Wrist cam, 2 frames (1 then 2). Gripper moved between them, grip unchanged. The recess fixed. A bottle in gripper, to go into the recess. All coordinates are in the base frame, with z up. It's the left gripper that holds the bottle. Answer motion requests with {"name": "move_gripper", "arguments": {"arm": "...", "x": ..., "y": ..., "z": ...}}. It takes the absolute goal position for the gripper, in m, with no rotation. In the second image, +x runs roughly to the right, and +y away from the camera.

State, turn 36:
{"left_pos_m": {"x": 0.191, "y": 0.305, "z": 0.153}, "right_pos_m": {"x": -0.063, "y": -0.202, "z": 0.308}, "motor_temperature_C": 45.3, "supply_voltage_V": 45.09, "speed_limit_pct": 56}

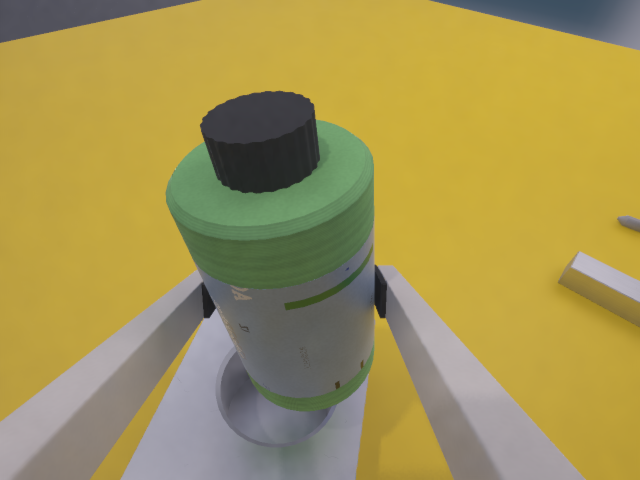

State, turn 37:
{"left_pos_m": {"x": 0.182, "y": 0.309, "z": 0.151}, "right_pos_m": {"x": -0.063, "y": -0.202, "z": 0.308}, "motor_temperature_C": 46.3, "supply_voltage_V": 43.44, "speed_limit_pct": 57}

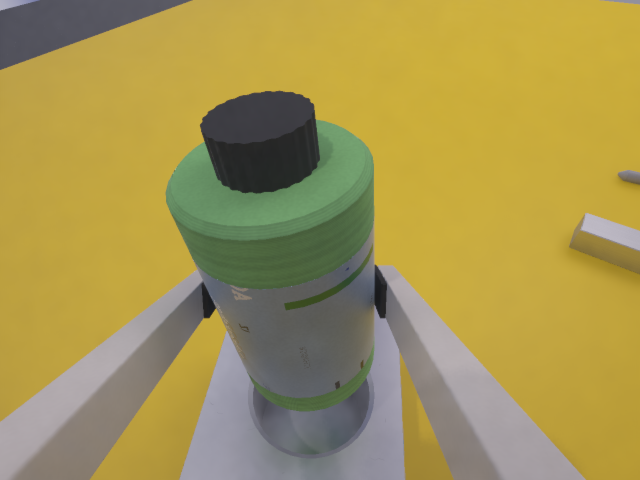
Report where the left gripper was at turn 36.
{"x": 0.191, "y": 0.305, "z": 0.153}
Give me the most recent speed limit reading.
57%
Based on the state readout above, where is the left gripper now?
{"x": 0.182, "y": 0.309, "z": 0.151}
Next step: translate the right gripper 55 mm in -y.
{"name": "move_gripper", "arguments": {"arm": "right", "x": -0.063, "y": -0.257, "z": 0.308}}
